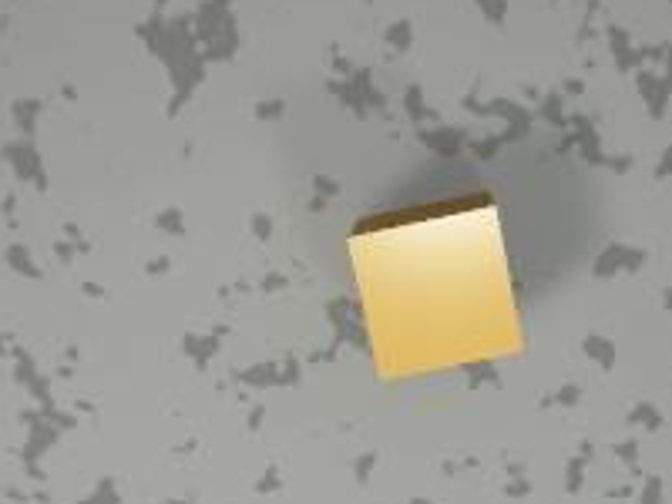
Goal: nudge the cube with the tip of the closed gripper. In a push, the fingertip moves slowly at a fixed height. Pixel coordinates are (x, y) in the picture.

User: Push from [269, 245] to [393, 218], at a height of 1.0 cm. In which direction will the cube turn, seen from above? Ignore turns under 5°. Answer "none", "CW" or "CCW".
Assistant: CW

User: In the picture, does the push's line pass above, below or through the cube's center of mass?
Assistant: Above it

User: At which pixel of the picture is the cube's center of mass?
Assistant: [436, 281]
